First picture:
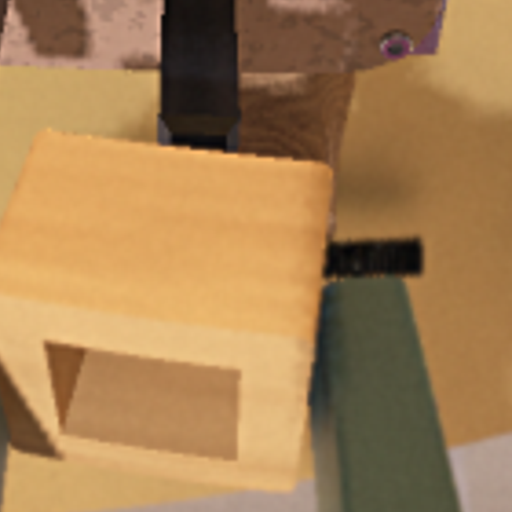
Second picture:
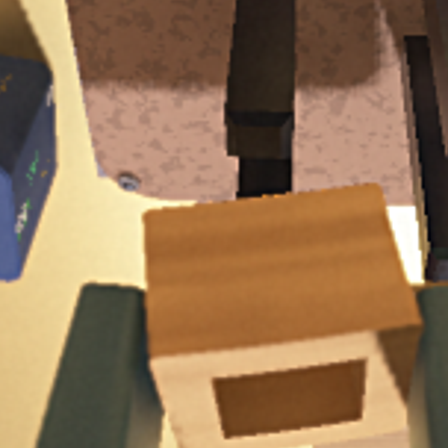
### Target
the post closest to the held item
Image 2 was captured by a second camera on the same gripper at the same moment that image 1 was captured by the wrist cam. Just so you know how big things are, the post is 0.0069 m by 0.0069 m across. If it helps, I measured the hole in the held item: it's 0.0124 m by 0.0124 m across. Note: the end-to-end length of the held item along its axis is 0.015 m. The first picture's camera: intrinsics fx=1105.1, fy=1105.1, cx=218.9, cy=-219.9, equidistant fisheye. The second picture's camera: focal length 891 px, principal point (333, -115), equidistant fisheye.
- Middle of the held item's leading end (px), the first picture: (183, 240)
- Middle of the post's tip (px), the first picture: (198, 153)
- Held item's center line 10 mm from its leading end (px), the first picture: (158, 347)
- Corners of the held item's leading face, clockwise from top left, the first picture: (34, 125), (333, 160), (313, 334), (60, 301)
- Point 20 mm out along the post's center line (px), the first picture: (199, 347)
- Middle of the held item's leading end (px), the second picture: (267, 262)
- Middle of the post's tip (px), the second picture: (258, 142)
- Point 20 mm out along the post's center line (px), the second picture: (248, 310)
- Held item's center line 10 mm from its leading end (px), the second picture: (282, 353)
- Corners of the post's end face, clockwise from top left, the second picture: (234, 125), (282, 127), (282, 158), (236, 157)
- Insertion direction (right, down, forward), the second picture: [-0.02, -0.51, 0.86]
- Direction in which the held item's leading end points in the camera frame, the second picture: [-0.18, -0.51, 0.84]
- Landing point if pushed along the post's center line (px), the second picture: (271, 164)
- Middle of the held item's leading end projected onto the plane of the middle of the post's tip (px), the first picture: (184, 125)

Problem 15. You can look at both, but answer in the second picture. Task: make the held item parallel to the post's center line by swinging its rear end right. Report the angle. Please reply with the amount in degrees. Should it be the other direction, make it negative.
-9.6

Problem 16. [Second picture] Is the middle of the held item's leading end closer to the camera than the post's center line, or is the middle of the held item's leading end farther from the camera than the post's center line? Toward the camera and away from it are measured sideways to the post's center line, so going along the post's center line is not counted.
Farther

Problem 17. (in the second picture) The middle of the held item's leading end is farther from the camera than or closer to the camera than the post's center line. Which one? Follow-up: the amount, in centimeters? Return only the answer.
Farther, 0.3 cm

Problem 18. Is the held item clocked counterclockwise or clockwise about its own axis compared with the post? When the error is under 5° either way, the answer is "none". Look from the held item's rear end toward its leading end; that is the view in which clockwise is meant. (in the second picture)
none
